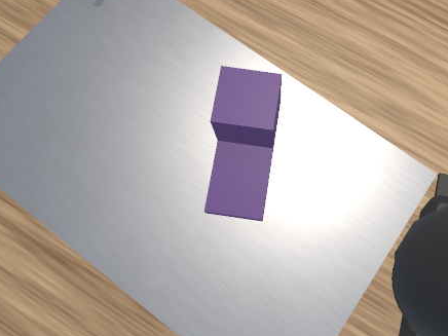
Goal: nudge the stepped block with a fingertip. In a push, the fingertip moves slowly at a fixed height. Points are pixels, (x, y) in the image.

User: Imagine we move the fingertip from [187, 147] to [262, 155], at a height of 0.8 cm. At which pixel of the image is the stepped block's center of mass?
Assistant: [246, 123]

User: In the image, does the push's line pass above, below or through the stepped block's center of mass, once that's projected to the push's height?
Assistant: Below it

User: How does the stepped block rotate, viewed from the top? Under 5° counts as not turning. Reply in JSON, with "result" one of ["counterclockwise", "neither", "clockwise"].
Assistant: {"result": "counterclockwise"}
